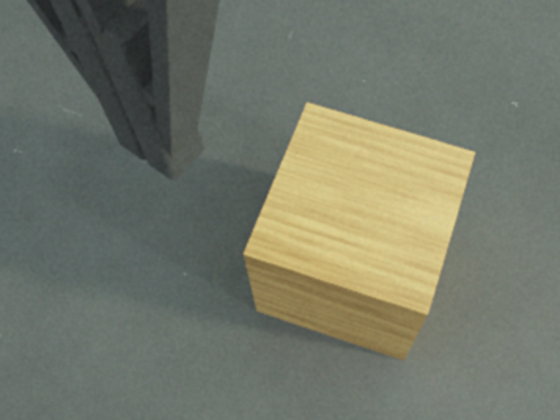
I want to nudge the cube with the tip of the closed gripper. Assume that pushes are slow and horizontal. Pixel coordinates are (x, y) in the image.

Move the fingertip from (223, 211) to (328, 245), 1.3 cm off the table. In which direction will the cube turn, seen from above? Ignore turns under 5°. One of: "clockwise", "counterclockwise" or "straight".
straight
